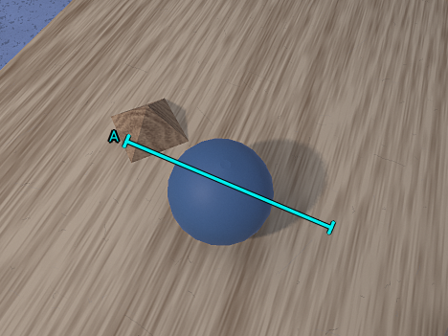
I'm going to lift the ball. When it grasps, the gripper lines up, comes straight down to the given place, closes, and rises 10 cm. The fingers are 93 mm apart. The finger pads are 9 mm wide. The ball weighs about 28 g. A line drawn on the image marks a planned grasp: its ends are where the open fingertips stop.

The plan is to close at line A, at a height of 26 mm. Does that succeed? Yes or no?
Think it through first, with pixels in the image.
Open fingertips: (126, 141) and (331, 227)
Way in: clear.
The fingers overlap it by 19 mm from their tips.
Width at the pads: 43 mm
Once gripped, the pads press on it about 10° from head-on.
Weight: about 28 g
Center of mass: (219, 190), 3 mm horizontally from the middle of where it's gripped
The pads can hold that.
Answer: Yes
